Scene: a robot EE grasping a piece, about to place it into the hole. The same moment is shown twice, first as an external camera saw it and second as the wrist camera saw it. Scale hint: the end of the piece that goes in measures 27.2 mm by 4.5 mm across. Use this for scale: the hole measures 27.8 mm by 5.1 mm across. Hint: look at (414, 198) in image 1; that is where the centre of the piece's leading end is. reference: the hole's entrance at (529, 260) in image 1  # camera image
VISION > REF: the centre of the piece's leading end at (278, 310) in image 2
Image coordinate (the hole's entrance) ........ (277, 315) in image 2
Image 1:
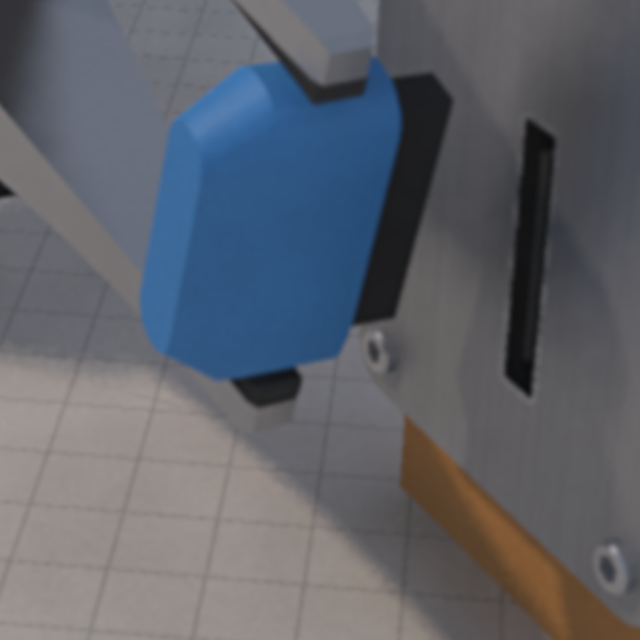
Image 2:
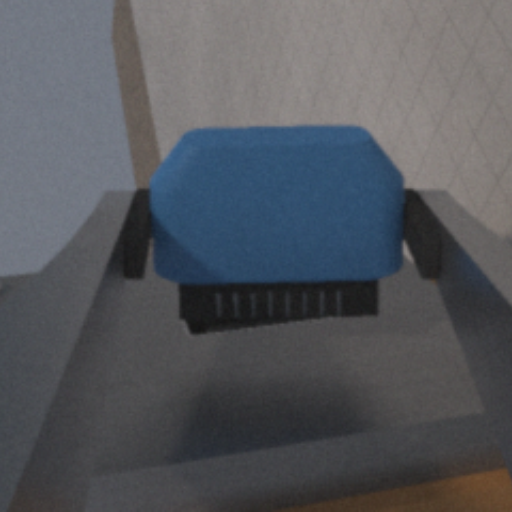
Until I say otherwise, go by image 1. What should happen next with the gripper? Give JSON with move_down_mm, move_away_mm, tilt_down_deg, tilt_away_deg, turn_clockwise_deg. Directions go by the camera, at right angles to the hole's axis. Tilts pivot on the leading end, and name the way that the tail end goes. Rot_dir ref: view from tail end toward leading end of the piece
{"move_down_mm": 8.1, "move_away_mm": -7.0, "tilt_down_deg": 3, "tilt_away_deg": -1, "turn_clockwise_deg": -14}

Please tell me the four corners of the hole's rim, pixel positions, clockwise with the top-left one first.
(525, 115), (557, 137), (532, 401), (503, 376)

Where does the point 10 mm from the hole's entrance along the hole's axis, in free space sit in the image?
(438, 282)

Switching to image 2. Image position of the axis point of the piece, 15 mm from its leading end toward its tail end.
(276, 209)

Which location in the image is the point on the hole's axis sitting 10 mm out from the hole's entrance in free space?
(277, 253)

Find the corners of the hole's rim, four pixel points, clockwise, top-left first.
(184, 319), (356, 297), (368, 312), (191, 336)

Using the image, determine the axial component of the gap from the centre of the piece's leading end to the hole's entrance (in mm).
7

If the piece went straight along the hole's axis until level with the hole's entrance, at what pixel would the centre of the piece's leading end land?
(277, 354)

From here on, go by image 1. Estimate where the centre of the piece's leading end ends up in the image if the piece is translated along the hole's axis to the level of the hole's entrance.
(472, 185)

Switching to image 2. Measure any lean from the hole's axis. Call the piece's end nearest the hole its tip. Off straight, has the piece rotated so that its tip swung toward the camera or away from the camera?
Away from the camera
